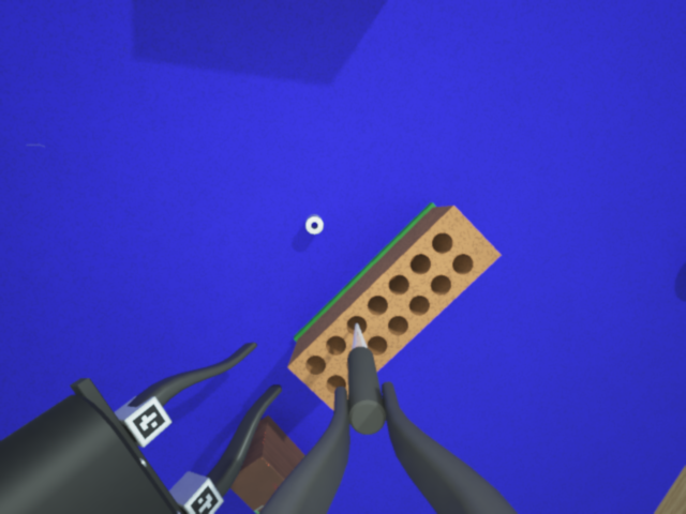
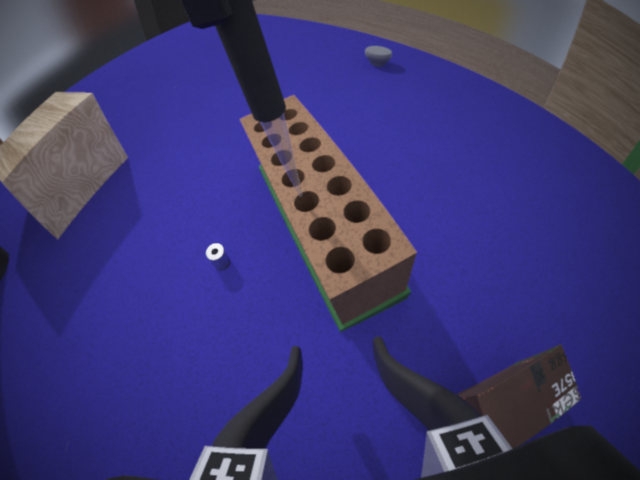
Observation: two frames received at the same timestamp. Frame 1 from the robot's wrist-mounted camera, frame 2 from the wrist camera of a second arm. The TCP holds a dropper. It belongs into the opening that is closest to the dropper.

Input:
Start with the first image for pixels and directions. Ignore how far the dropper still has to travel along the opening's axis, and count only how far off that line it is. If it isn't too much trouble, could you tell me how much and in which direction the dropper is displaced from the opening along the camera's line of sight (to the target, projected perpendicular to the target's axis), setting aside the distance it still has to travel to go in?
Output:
2.0 mm toward the camera
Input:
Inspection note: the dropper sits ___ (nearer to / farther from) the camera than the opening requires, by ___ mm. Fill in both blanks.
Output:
Nearer to, 2.0 mm
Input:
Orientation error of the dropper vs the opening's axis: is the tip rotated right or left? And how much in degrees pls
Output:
0°
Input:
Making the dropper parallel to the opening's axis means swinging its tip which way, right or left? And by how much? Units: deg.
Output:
0°
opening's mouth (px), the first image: (356, 325)
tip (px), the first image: (356, 325)
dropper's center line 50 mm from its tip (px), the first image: (360, 356)
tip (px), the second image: (300, 195)
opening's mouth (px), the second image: (306, 201)
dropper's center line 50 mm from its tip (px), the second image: (272, 118)
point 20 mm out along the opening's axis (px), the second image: (297, 176)
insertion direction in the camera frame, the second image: [0.17, 0.47, 0.87]
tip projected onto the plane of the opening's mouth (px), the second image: (302, 200)
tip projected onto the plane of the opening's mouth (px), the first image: (356, 322)
